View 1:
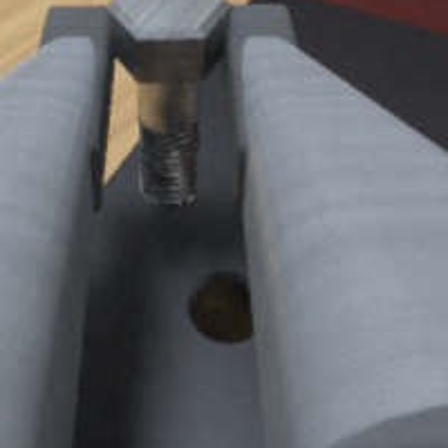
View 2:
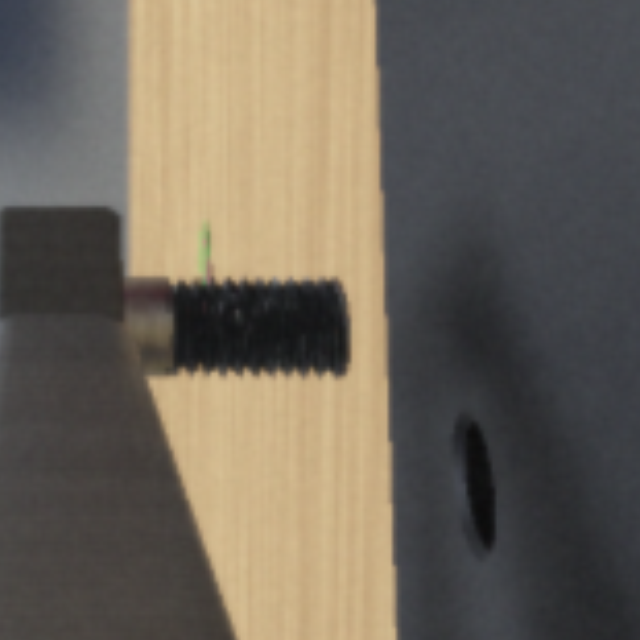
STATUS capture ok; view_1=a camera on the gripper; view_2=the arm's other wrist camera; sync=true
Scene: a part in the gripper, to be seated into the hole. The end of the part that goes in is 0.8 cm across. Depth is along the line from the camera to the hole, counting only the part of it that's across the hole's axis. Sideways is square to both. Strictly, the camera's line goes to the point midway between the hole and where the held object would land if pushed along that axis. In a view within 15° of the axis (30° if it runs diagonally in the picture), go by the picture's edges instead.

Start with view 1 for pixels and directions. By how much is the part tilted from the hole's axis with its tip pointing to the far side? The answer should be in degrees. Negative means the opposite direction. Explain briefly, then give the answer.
Tip at (169, 186)
20 mm back along its center line: (169, 73)
If it were straight, that would be at (169, 73)
The difference has a component of 0.0 px to the near side
At about 5.42 px/mm, that's 0.0 / 5.42 = 0.0 mm
Its back end leans asin(0.0 / 20) = 0° that way
Answer: 0
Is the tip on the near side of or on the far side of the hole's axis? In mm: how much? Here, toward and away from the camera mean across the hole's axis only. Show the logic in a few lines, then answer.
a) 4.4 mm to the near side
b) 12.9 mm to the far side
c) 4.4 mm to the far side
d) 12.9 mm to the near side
View 1: tip at (169, 186), hole at (226, 305)
View 2: tip at (341, 327), hole at (472, 484)
Let g be the gap along the axis, d the offset away from view 1's camera, and s the offset to the right in view 1
s ≈ -7.9 mm
In view 1 it looks 13.7 mm out along the axis: 0.54 g + 0.84 d + 0.06 s = 13.7
In view 2 it looks 8.7 mm out along the axis: 0.96 g + 0.04 d - 0.28 s = 8.7
Solving: g = 6.2 mm, d = 12.9 mm
Answer: b
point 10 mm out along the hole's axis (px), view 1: (229, 254)
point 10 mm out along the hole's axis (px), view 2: (330, 483)
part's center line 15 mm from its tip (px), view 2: (155, 326)
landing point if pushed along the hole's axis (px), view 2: (418, 327)
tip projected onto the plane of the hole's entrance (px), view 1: (169, 217)
